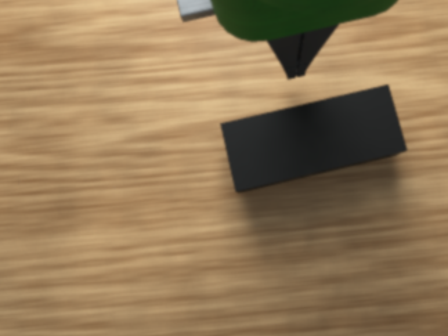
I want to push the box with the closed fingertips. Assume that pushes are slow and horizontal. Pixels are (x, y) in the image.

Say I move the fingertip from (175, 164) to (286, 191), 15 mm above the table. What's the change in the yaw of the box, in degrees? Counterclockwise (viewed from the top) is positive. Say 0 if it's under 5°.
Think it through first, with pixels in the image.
In the image, it goes mostly right.
The center of mass is at (311, 140).
The push's line passes below the center of mass.
Pushing right, below the center of mass, turns it counterclockwise.
Answer: 22
